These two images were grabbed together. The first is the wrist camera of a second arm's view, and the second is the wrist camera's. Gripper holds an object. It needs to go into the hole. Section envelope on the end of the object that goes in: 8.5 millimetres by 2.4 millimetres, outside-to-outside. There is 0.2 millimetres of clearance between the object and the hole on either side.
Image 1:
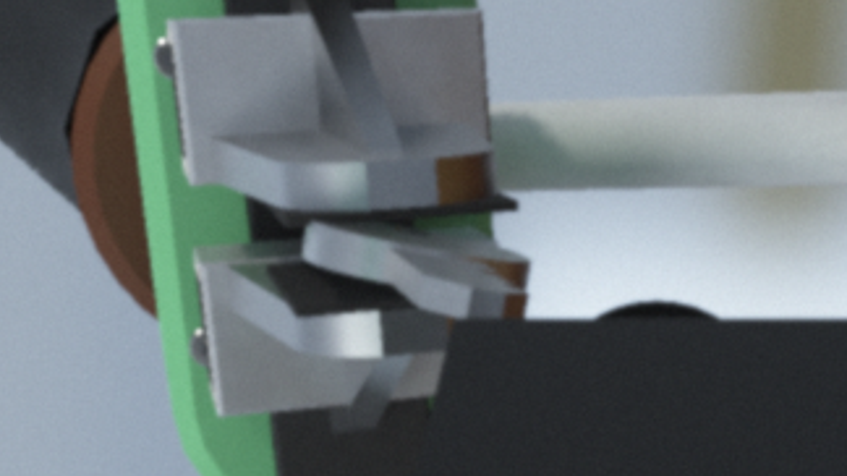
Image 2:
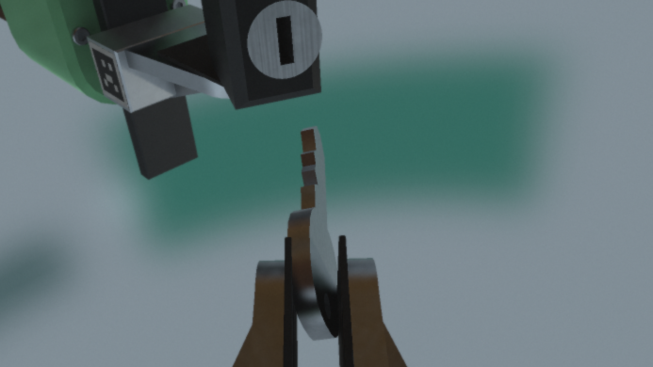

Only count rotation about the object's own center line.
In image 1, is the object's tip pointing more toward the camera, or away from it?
Toward
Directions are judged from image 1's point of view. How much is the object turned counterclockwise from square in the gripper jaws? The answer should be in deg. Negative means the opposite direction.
-14
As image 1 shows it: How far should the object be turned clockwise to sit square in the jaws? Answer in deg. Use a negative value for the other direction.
-14
